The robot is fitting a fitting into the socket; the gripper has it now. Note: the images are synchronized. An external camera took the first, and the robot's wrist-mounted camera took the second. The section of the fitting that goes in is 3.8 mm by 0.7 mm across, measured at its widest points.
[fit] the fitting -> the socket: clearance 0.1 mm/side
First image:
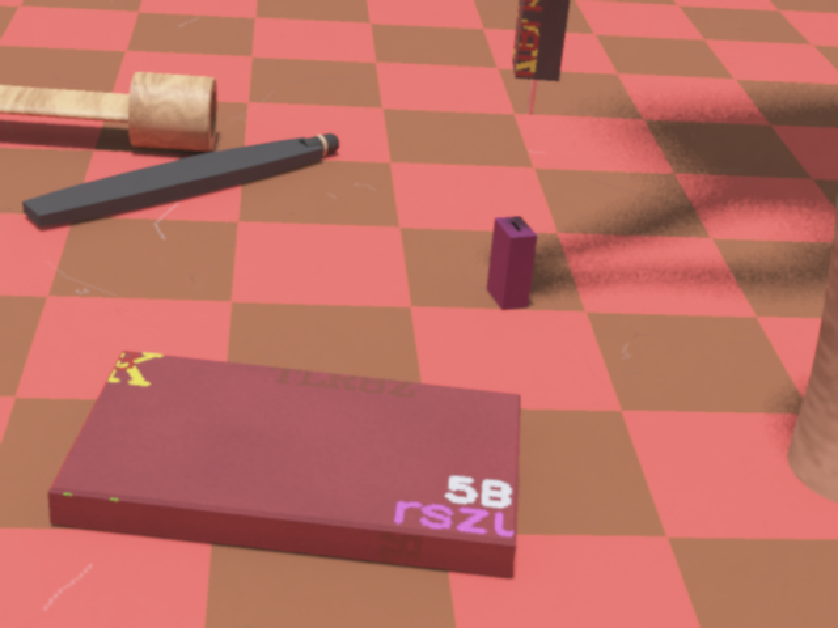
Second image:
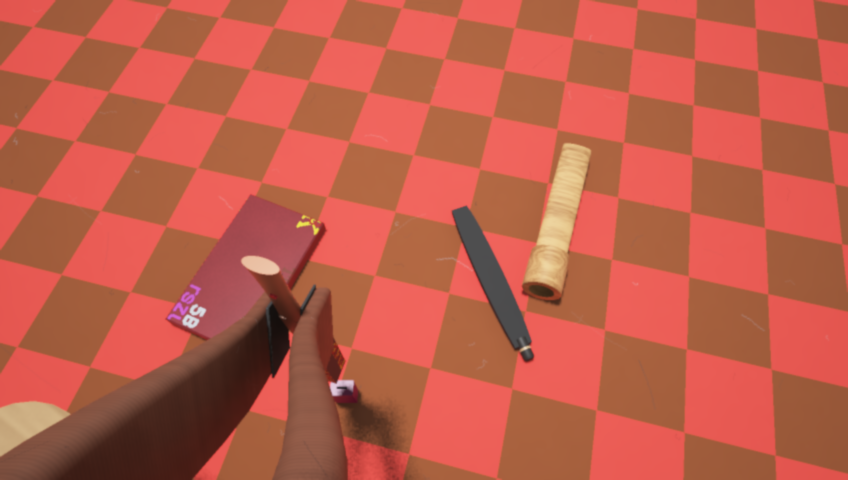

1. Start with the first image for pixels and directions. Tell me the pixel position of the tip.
[530, 111]
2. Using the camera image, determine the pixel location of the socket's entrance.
[515, 226]
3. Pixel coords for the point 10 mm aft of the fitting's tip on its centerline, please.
[536, 57]
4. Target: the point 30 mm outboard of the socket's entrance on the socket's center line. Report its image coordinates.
[534, 74]
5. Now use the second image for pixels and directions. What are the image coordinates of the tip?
[332, 373]
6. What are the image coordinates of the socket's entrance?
[341, 387]
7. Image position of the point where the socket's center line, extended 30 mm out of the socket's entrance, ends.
[328, 368]
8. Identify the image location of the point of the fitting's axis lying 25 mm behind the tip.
[318, 353]
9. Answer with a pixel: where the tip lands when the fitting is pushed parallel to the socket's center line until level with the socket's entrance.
[341, 387]
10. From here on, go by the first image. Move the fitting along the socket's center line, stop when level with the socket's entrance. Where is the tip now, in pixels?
[515, 226]
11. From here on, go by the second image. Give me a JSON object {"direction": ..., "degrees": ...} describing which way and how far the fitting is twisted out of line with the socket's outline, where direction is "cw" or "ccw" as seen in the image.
{"direction": "cw", "degrees": 18}
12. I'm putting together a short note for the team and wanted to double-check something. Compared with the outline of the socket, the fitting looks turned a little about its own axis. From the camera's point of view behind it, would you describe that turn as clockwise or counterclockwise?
Clockwise
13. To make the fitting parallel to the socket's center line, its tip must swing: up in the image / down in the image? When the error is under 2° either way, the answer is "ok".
ok
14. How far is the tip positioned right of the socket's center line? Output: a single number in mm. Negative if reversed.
0.0
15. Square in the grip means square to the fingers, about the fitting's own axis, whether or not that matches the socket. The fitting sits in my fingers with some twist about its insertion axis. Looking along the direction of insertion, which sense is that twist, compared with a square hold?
Clockwise
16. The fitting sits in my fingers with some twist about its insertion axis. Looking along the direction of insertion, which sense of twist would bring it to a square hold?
Counterclockwise
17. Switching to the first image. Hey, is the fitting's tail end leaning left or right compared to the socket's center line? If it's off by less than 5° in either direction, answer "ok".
ok
